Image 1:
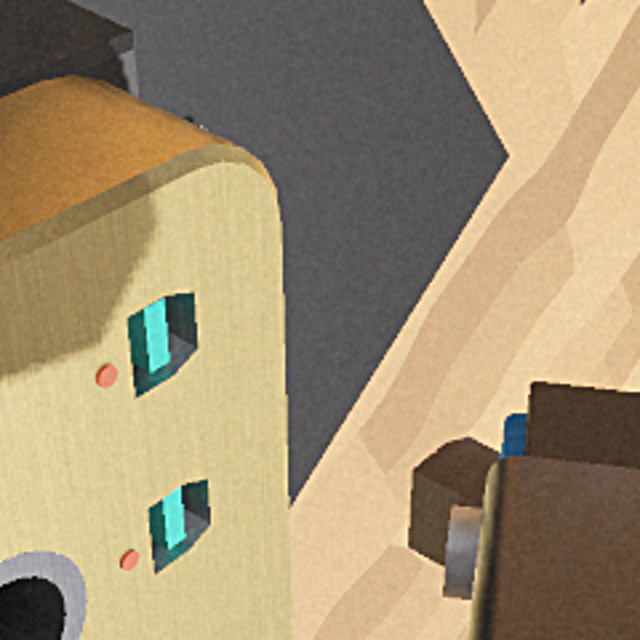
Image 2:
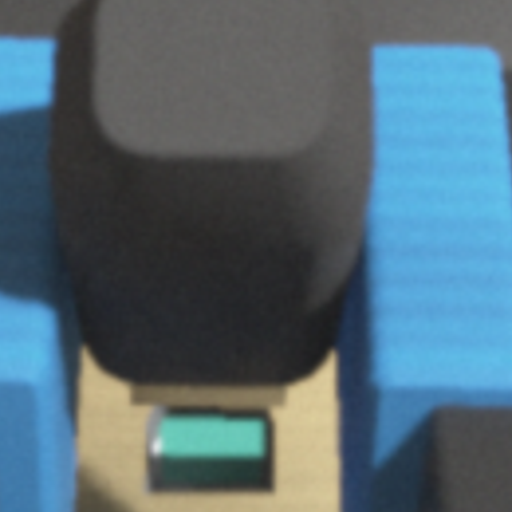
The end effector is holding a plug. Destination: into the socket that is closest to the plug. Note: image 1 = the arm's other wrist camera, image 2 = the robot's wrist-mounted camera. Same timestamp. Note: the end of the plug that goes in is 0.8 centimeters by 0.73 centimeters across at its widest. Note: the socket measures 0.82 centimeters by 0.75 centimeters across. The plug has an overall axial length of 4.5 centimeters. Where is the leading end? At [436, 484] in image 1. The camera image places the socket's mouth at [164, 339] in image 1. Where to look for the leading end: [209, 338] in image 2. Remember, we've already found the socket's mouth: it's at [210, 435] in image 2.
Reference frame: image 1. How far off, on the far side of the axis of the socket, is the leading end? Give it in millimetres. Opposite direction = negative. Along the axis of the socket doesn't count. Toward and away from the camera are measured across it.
0

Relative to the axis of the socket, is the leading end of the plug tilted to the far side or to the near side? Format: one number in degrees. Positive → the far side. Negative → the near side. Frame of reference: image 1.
-1

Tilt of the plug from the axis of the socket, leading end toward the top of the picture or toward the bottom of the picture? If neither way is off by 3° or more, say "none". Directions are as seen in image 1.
none
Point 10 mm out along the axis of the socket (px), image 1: [256, 389]
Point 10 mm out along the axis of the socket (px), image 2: [210, 405]
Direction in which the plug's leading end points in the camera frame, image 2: [-0.03, 0.25, 0.97]
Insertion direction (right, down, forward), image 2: [-0.02, 0.25, 0.97]
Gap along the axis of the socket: 28 mm
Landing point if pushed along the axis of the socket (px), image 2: [210, 434]
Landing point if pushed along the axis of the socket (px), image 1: [164, 339]
